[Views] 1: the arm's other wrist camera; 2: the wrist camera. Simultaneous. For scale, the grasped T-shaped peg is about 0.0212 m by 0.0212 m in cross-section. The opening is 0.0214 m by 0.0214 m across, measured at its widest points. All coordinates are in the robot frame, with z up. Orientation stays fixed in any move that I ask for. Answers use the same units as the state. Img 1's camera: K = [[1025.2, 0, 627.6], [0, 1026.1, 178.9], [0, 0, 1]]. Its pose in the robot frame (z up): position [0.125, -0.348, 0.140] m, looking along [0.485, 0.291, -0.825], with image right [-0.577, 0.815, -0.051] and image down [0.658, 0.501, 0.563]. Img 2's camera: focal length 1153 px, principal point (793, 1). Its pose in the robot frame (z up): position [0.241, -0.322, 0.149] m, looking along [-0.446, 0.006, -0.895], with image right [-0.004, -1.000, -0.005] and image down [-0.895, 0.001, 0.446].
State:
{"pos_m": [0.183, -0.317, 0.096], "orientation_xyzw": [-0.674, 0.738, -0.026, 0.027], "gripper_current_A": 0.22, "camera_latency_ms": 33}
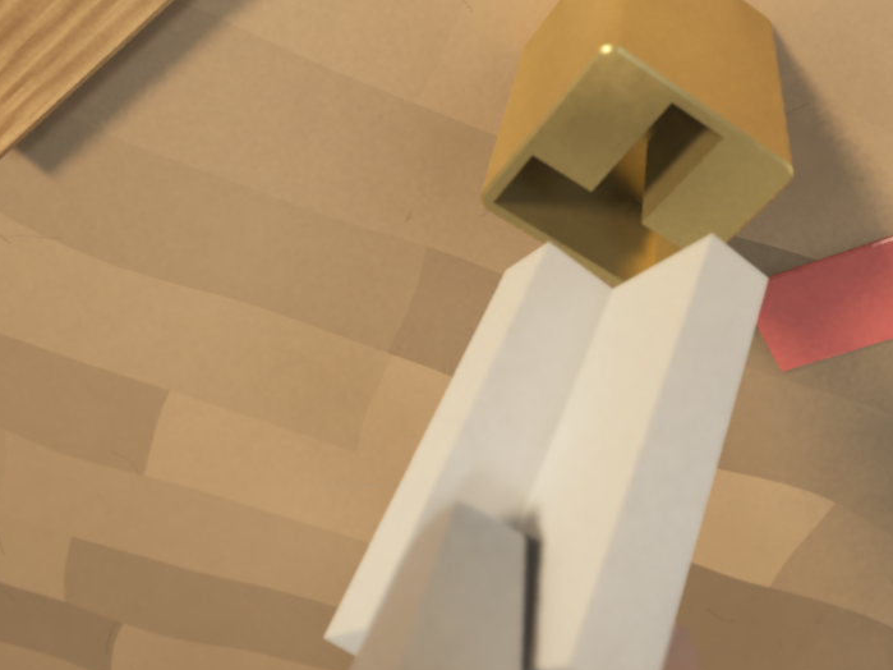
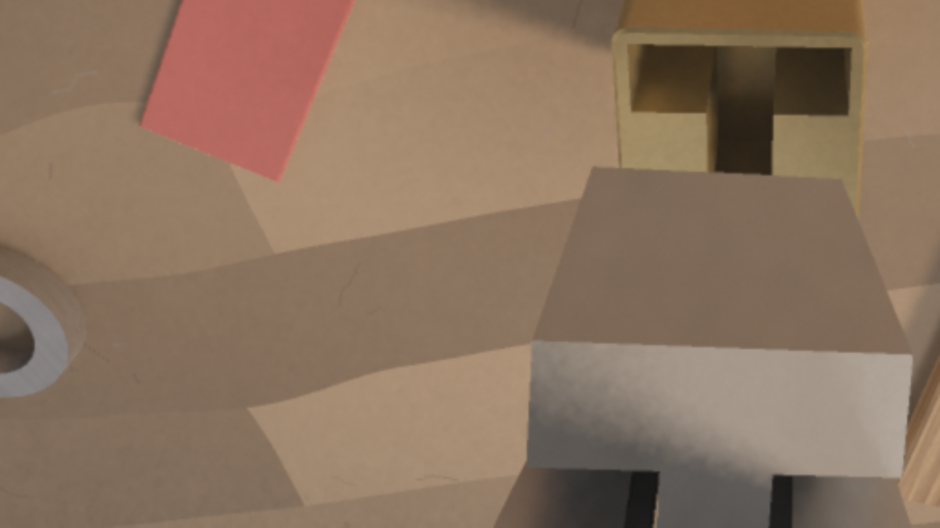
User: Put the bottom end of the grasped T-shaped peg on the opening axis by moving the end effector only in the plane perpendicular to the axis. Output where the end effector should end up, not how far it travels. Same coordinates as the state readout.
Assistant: [0.186, -0.319, 0.096]
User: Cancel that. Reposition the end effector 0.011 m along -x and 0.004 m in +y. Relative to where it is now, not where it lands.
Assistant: [-0.011, 0.004, 0.000]
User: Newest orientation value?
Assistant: [-0.674, 0.738, -0.026, 0.027]
